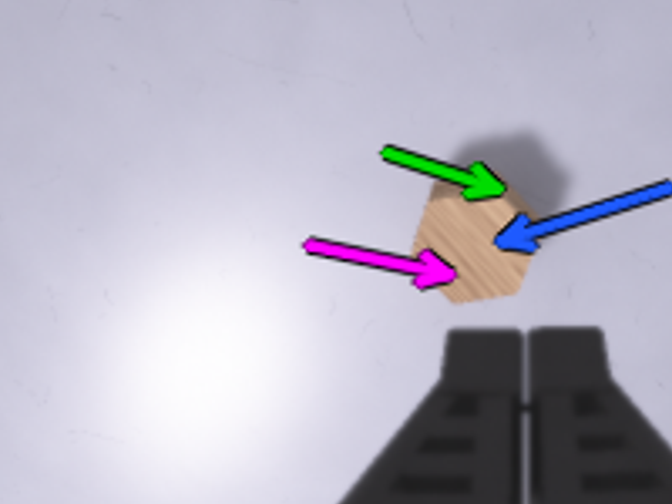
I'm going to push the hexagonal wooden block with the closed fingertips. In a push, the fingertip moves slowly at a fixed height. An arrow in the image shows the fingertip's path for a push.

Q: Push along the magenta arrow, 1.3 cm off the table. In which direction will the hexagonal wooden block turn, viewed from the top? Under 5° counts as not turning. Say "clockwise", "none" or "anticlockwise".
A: anticlockwise
